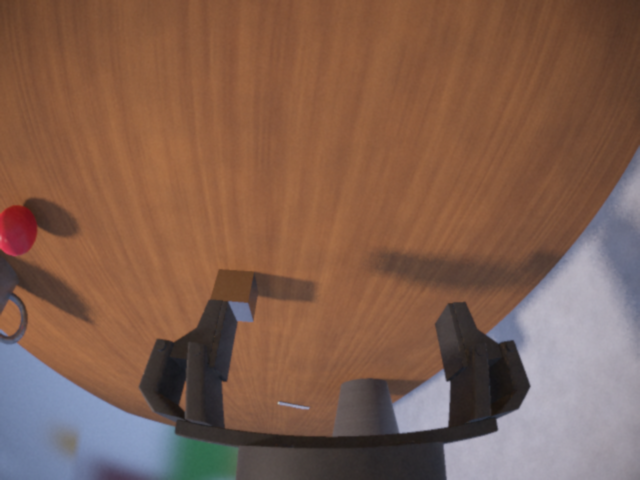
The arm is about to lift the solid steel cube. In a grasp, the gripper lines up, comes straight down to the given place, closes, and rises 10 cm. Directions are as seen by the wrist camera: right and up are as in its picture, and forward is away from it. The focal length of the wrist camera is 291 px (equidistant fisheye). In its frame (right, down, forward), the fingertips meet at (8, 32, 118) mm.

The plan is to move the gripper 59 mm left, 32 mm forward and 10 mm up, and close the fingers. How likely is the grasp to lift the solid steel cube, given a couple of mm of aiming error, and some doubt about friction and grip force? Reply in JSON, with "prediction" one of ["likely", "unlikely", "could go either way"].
{"prediction": "unlikely"}

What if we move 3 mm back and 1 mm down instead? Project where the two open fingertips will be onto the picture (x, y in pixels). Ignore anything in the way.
(231, 316) and (443, 317)

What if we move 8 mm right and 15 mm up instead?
(249, 278) and (457, 280)

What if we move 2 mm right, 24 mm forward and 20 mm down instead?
(253, 337) and (424, 338)
